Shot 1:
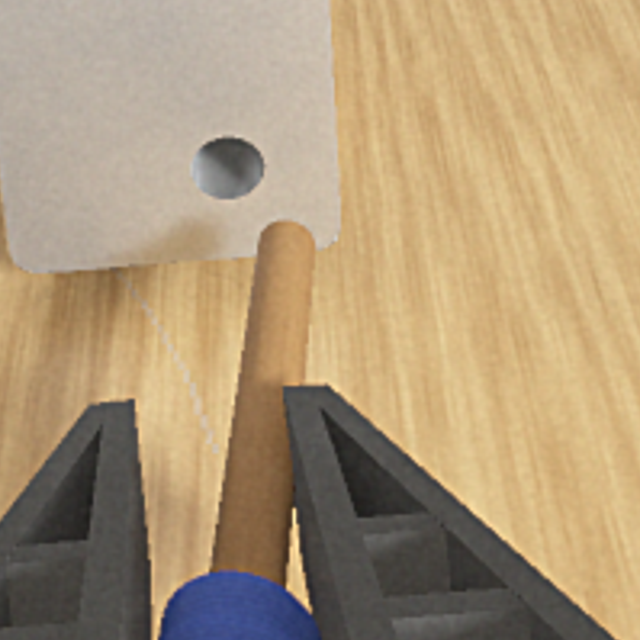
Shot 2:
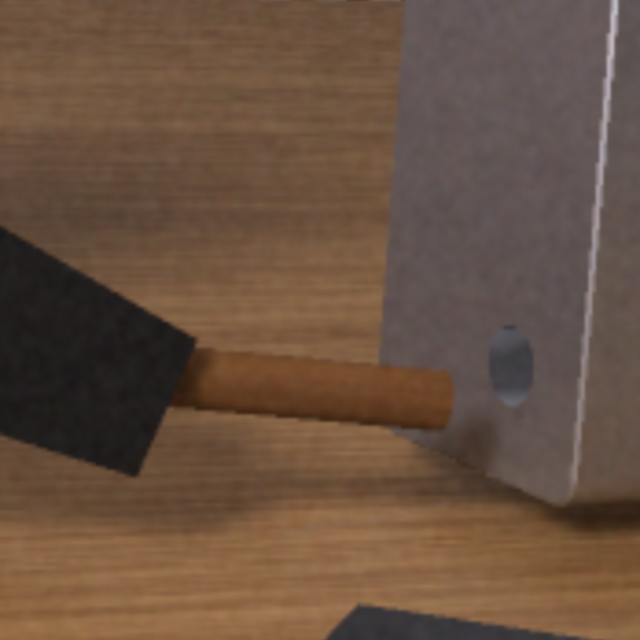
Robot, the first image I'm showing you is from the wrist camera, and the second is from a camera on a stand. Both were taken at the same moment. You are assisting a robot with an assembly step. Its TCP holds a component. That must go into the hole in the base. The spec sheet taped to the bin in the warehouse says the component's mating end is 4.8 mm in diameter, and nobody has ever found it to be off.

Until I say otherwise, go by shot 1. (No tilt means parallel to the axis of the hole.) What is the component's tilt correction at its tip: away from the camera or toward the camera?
The tip needs 6.1° toward the camera.
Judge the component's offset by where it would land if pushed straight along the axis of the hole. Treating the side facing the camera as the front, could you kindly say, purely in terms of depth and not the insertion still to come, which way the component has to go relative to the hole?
Toward the front
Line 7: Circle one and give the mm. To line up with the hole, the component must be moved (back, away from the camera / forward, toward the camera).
Forward, toward the camera, 1.9 mm
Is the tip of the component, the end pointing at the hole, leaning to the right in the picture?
Yes
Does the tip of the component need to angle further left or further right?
Further left
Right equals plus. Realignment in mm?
-3.9 mm
